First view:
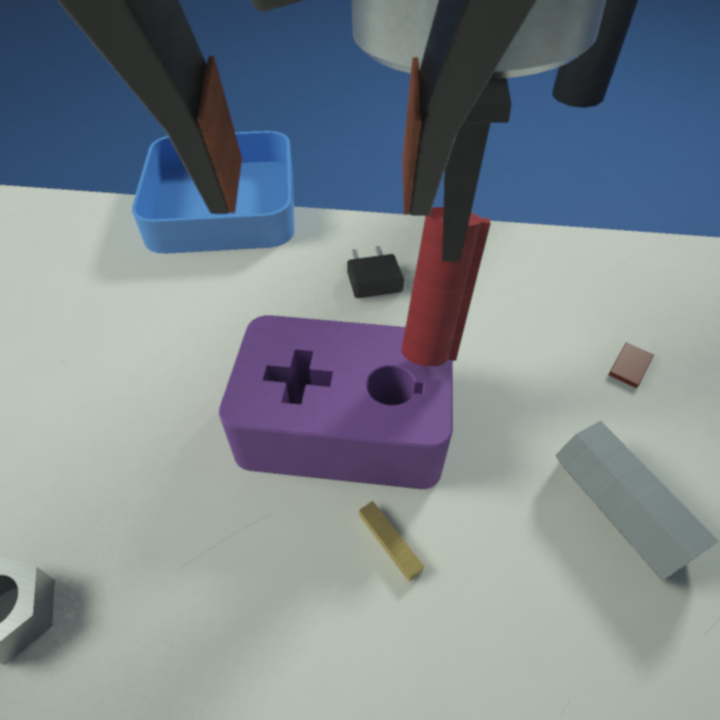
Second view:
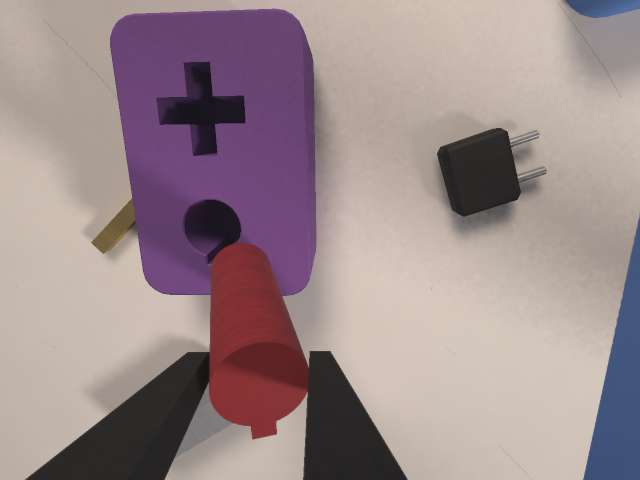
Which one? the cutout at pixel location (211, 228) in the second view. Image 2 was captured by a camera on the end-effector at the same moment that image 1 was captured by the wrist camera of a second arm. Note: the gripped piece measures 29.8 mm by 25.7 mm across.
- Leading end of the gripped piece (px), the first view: (424, 353)
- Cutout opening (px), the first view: (391, 384)
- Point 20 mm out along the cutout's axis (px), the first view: (393, 361)
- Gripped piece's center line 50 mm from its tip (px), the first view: (442, 266)
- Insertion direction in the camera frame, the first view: [-0.01, 0.64, 0.77]
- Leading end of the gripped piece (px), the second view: (241, 270)
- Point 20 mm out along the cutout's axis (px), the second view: (195, 240)
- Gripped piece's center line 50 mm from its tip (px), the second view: (252, 332)
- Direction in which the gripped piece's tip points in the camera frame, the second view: [-0.25, -0.32, 0.91]
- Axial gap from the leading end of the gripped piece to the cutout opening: 10.7 mm
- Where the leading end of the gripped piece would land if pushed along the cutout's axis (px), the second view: (247, 262)
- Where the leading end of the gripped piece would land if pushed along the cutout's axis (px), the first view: (422, 365)
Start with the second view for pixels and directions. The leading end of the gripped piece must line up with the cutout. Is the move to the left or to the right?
Left
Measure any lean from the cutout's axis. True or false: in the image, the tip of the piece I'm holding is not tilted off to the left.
False
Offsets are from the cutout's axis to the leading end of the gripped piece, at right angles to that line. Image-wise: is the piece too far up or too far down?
Too far down
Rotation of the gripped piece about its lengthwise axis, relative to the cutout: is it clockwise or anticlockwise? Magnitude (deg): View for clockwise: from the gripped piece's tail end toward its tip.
0°
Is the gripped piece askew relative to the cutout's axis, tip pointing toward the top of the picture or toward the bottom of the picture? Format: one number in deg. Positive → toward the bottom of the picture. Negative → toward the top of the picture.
-4
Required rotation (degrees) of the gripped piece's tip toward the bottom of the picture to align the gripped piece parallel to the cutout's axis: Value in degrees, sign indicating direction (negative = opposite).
4
